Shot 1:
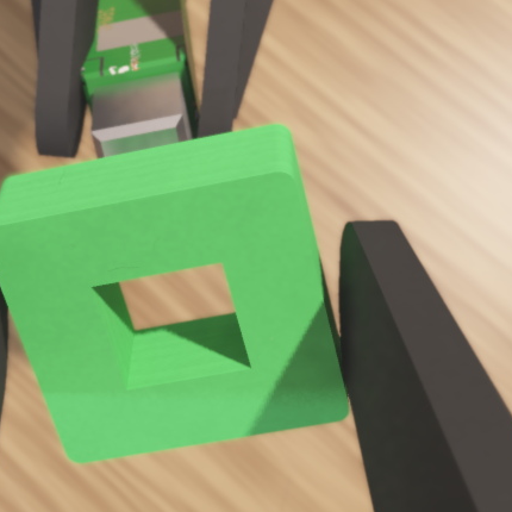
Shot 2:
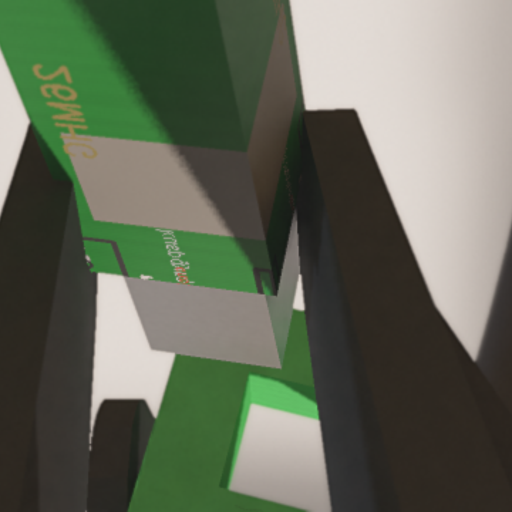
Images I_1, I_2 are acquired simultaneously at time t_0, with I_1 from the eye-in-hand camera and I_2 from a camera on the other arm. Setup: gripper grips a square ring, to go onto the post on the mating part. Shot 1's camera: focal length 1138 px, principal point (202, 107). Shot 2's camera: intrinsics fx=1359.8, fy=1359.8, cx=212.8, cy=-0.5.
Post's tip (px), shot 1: (145, 167)
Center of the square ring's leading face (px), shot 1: (177, 270)
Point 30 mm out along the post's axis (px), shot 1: (148, 289)
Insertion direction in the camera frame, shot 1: [-0.05, -0.39, 0.92]
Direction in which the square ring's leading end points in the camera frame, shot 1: [0.03, -0.45, 0.89]
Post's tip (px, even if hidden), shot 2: (230, 304)
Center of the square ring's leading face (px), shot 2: (293, 442)
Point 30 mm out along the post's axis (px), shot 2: (264, 433)
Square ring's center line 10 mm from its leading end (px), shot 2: (293, 472)
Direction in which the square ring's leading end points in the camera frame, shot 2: [-0.05, -0.60, -0.80]
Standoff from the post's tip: 29 mm
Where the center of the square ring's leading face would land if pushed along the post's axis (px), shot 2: (264, 318)
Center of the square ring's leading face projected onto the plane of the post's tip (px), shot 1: (170, 156)

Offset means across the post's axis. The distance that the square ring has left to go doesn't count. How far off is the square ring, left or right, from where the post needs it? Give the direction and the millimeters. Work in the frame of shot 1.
3 mm right

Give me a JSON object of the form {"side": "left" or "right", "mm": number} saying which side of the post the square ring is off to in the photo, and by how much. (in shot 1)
{"side": "right", "mm": 3}

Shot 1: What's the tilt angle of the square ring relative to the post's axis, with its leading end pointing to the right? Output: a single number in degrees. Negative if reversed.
5

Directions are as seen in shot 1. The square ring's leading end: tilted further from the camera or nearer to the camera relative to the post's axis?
Nearer

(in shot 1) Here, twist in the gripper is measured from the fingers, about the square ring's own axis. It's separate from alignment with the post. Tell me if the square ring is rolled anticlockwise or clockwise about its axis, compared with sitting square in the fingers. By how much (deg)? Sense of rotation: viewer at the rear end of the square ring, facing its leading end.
Anticlockwise, 13°

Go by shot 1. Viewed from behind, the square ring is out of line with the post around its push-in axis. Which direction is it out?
Counterclockwise

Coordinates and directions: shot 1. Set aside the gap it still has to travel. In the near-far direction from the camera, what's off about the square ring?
It's too near the camera.

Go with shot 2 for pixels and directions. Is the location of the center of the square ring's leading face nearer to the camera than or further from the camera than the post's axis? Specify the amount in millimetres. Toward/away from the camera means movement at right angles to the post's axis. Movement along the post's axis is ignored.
Nearer, 2 mm
